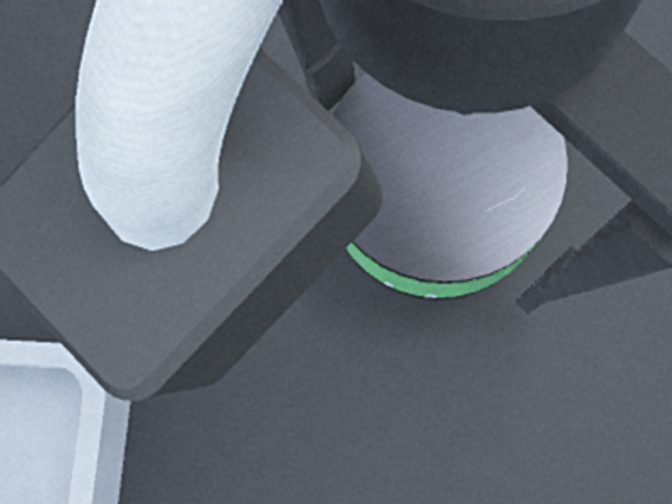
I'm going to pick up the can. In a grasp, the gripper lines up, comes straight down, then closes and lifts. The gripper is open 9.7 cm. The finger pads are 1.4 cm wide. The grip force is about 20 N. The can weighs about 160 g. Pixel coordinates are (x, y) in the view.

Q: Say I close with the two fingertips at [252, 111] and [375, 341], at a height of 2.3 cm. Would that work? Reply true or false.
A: false
